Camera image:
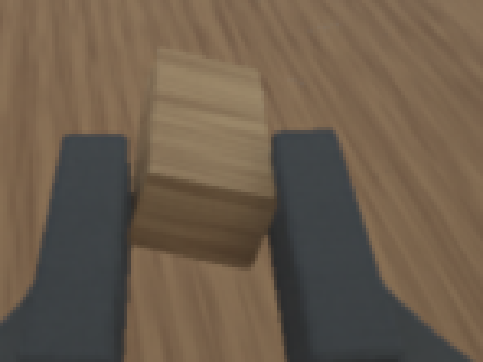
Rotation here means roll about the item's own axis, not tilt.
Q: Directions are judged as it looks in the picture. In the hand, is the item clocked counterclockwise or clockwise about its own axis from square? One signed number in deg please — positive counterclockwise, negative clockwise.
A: -15
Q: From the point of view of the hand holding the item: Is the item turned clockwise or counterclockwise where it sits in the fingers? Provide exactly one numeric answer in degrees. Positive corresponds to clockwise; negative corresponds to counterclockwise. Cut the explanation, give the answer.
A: 15
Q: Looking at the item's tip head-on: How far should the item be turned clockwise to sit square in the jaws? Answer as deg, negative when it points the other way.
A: 15
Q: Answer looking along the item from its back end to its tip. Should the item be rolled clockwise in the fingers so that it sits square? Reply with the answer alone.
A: No
